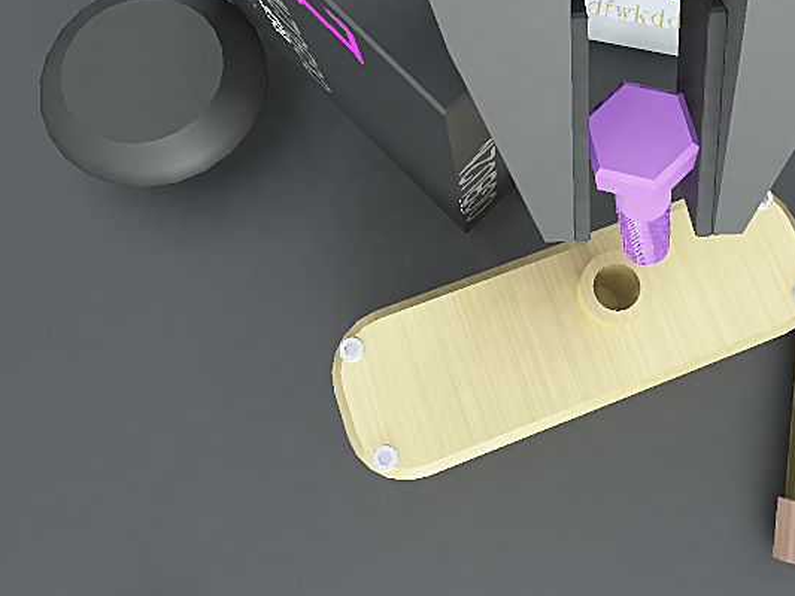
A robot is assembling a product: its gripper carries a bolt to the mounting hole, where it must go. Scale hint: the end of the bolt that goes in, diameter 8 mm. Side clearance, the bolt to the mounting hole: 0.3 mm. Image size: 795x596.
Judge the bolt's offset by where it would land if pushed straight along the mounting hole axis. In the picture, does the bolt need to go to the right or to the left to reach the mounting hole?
It needs to go to the left.

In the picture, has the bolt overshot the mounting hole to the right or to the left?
It has overshot to the right.

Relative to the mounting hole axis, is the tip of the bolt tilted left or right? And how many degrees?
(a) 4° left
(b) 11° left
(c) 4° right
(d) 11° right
d

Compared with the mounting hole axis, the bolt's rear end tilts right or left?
left

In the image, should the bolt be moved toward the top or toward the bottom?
Bottom

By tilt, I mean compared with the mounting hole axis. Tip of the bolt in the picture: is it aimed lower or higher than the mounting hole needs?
lower

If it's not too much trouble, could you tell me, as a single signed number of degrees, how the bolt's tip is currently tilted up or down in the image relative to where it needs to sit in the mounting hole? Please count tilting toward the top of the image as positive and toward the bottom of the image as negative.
-5°
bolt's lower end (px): [646, 244]
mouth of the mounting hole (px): [616, 287]
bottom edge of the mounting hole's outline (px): [617, 311]
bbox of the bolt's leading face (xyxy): [623, 222, 669, 266]
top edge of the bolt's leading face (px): [645, 222]
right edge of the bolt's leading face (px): [669, 243]
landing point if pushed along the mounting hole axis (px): [634, 257]
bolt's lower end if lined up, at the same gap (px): [627, 276]
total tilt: 12°
